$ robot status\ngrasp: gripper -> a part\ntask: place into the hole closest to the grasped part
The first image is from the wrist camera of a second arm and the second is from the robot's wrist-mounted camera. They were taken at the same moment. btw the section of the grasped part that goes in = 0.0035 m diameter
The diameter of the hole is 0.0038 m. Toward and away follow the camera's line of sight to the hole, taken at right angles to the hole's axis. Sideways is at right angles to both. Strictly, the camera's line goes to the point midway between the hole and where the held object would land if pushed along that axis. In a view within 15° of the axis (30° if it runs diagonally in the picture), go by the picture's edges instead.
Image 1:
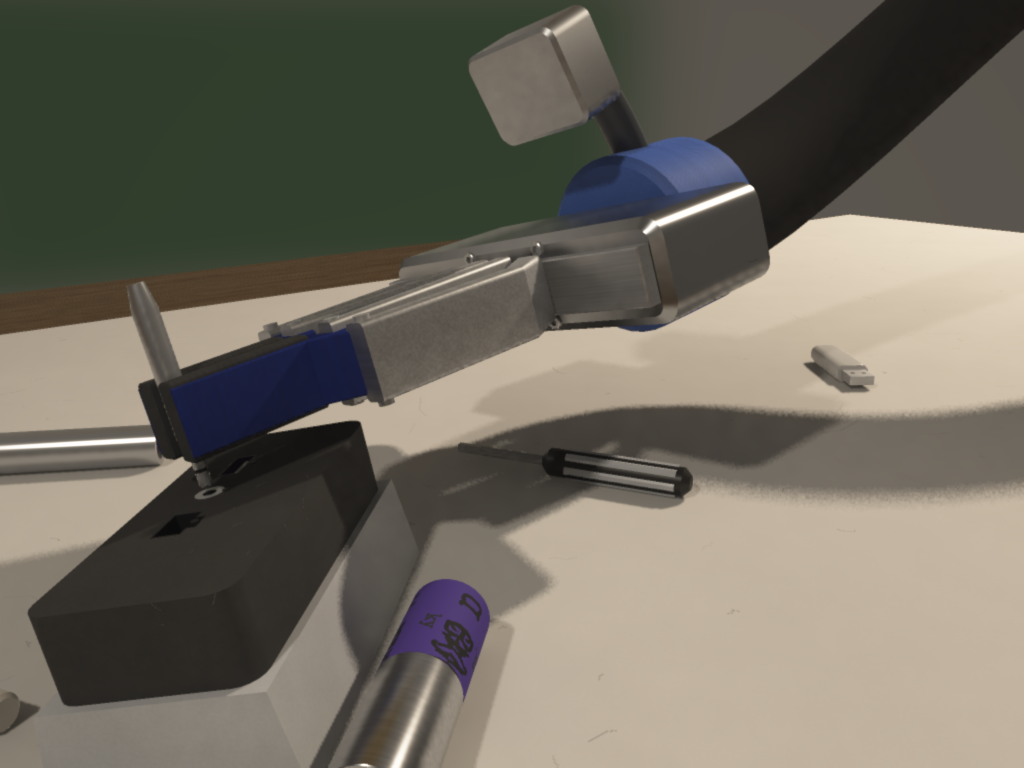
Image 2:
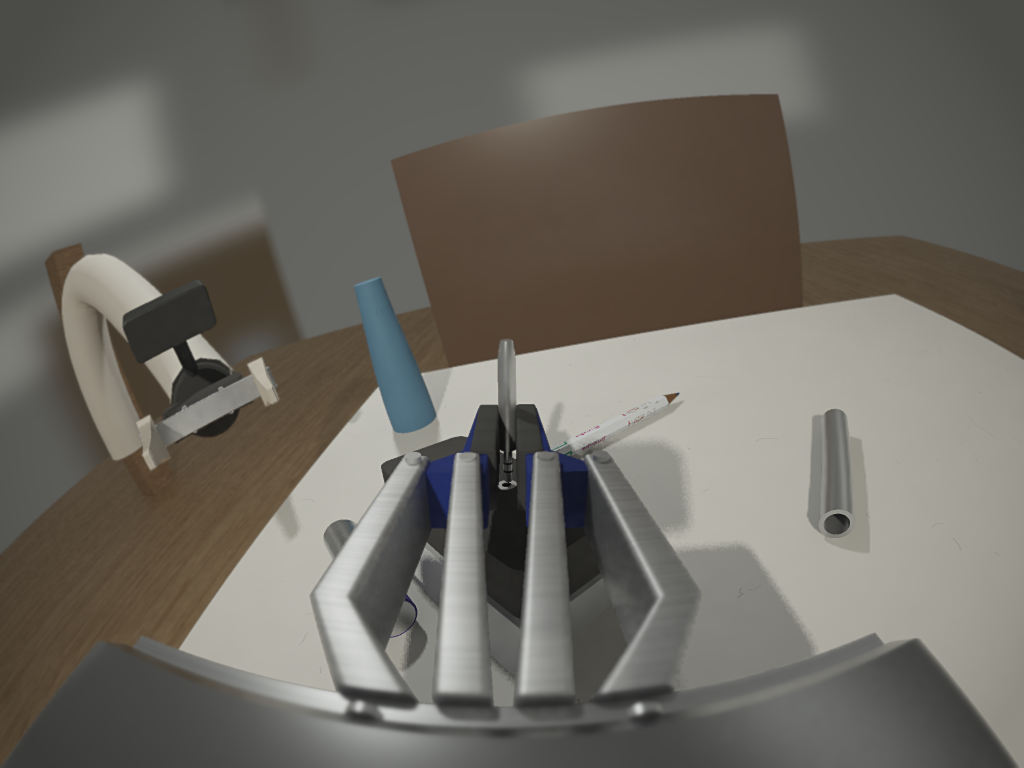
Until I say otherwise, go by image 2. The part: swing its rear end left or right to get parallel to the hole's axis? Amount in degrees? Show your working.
Tip at (508, 480)
50 mm back along its center line: (506, 354)
If it were straight, that would be at (496, 354)
The difference has a component of 10.5 px right
At about 2.85 px/mm, that's 10.5 / 2.85 = 3.7 mm
Its rear end leans asin(3.7 / 50) = 4° that way, so its tip points left
=> Left, 4°
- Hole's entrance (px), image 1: (209, 492)
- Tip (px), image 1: (206, 485)
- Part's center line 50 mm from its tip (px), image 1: (142, 303)
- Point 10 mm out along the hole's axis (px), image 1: (198, 457)
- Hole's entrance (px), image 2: (506, 484)
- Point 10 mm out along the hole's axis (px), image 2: (504, 462)
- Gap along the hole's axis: 1.8 mm
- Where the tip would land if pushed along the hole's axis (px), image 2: (508, 484)
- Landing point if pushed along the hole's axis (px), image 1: (208, 492)
